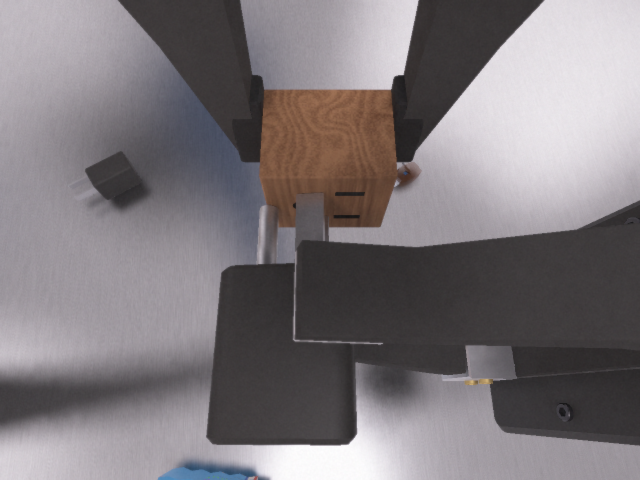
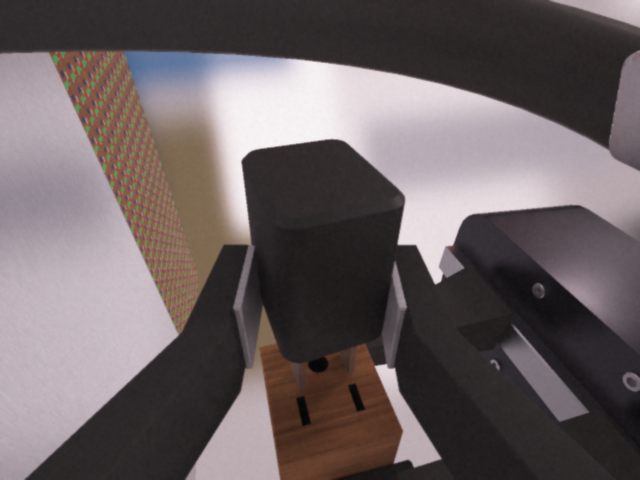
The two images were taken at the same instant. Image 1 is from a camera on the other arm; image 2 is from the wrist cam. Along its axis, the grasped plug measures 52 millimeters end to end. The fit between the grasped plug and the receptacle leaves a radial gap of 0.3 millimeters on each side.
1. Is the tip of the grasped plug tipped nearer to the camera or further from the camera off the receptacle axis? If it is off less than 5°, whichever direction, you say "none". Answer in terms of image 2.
none
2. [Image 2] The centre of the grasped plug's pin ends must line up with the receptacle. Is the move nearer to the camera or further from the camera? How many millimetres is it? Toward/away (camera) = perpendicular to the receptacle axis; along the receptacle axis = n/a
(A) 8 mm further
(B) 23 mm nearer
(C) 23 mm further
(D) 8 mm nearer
D
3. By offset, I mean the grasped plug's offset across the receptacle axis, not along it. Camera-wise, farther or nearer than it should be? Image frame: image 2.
Farther
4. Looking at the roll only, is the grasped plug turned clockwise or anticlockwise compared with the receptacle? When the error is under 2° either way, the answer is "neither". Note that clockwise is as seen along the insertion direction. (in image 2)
Anticlockwise
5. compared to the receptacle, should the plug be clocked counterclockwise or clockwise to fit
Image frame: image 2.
clockwise
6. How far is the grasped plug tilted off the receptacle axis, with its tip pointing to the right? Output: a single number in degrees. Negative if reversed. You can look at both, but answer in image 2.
0
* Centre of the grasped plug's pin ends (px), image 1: (293, 206)
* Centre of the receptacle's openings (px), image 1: (327, 205)
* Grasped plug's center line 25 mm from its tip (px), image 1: (290, 307)
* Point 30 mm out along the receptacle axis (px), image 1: (328, 328)
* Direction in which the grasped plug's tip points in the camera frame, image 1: [0.00, -0.93, 0.37]
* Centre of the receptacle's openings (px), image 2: (324, 384)
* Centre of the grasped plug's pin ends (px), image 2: (315, 354)
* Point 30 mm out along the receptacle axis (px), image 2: (326, 296)
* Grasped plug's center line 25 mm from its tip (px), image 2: (315, 284)
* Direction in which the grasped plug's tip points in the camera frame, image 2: [-0.01, 0.80, 0.60]
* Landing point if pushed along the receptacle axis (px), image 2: (315, 355)
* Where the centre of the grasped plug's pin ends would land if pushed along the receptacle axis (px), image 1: (293, 206)
